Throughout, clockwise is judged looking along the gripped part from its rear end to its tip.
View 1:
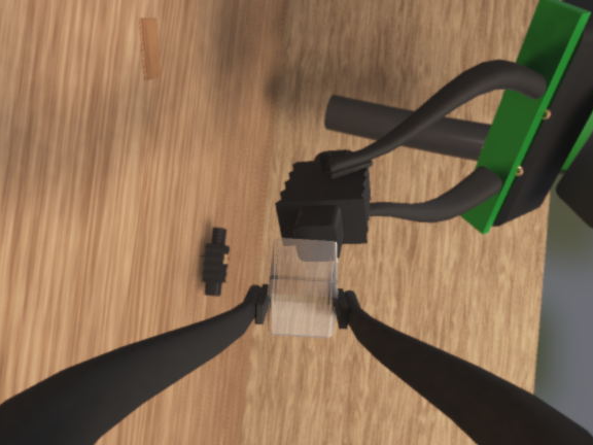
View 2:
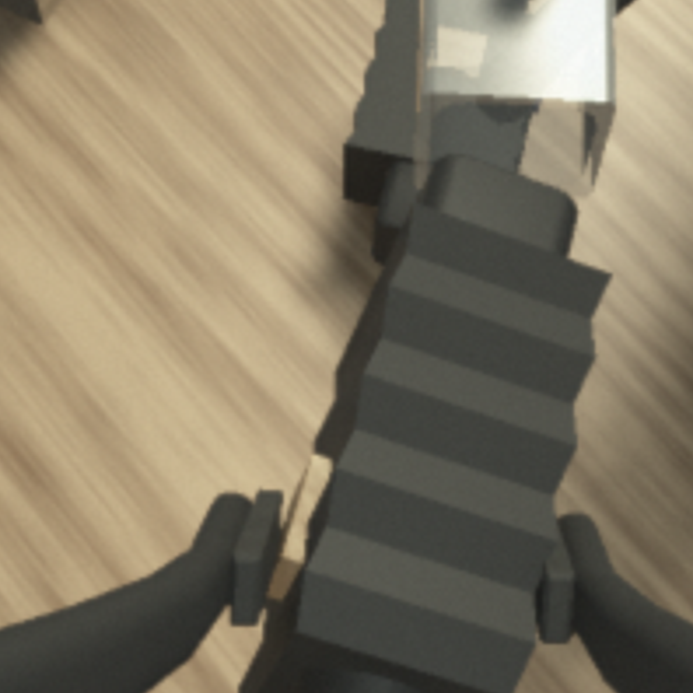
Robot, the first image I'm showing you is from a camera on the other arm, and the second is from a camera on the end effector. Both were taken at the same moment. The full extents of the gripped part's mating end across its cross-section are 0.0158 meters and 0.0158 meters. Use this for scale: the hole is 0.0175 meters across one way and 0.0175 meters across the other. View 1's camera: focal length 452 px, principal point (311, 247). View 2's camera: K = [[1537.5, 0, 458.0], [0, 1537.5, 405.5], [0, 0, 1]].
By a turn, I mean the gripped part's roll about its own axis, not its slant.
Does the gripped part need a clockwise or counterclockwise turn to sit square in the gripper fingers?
counterclockwise
